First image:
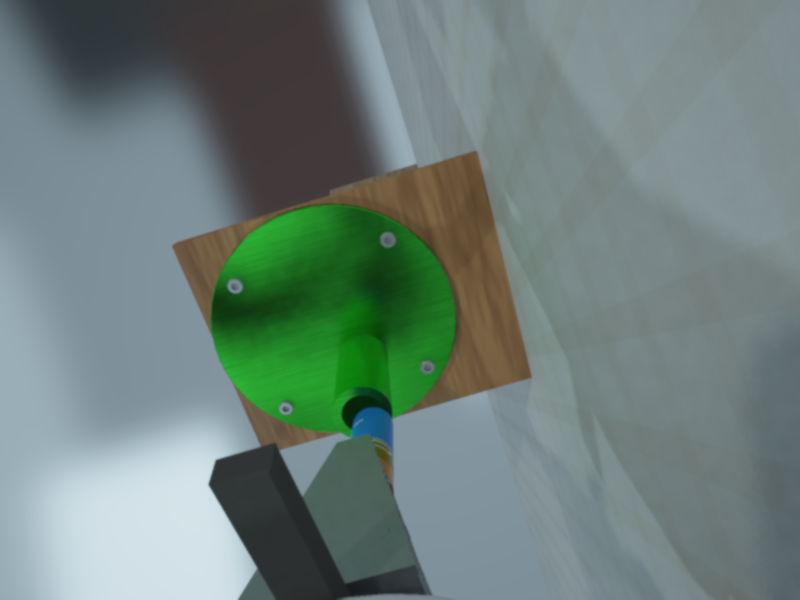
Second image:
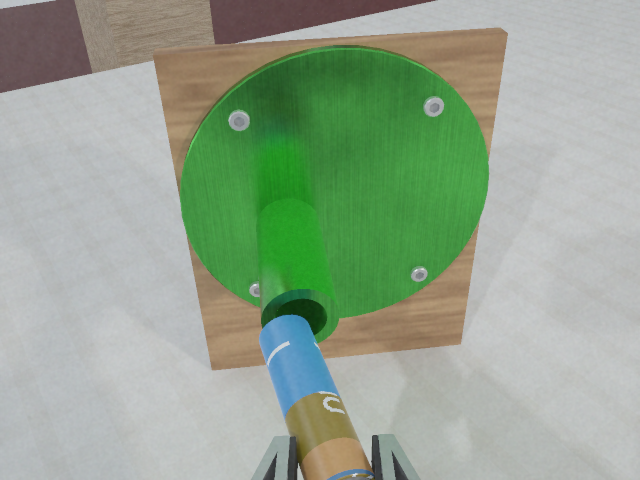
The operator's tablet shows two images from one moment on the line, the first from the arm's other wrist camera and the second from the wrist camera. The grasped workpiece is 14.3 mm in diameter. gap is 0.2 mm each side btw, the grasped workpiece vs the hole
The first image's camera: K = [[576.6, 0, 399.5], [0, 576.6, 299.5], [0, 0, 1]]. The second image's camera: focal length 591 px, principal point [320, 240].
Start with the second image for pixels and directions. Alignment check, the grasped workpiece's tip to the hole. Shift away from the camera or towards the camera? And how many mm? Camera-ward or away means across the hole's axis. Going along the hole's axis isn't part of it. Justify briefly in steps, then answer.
The second image: tip at [284, 334], hole at [300, 319]
The first image: tip at [373, 426], hole at [362, 413]
Let g be the gap along the axis, d the offset away from the second image's camera, and s the offset to the right in the second image
s ≈ -4.8 mm
In the second image it looks 3.3 mm out along the axis: 0.67 g + 0.74 d + 0.02 s = 3.3
In the first image it looks 4.0 mm across the axis (right is positive): 0.94 d - 0.35 s = 4.0
Solving: g = 2.3 mm, d = 2.5 mm
Answer: Towards, 2.5 mm
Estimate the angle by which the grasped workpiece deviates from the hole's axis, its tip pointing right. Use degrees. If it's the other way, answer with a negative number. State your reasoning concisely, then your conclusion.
Tip at [284, 334]
30 mm back along its center line: [317, 421]
If it were straight, that would be at [293, 424]
The difference has a component of 24.4 px right
At about 4.34 px/mm, that's 24.4 / 4.34 = 5.6 mm
Its back end leans asin(5.6 / 30) = 11° that way, so its tip points left
Answer: -11
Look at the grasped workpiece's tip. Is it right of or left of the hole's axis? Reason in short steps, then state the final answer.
Tip at [284, 334], hole at [300, 319]
Gap along the axis ≈ 2.3 mm
Pushed straight in, it lands at [283, 328]
Its miss has a component of 17.6 px left
Scale that way ≈ 3.66 px/mm
Offset = 17.6 / 3.66 = 4.8 mm
Answer: Left
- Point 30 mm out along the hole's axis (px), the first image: [361, 464]
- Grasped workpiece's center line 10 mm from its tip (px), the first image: [372, 437]
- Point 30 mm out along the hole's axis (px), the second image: [312, 406]
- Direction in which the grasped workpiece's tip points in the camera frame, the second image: [-0.30, -0.55, 0.78]
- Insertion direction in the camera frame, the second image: [-0.12, -0.56, 0.82]
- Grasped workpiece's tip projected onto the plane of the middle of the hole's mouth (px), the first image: [373, 422]
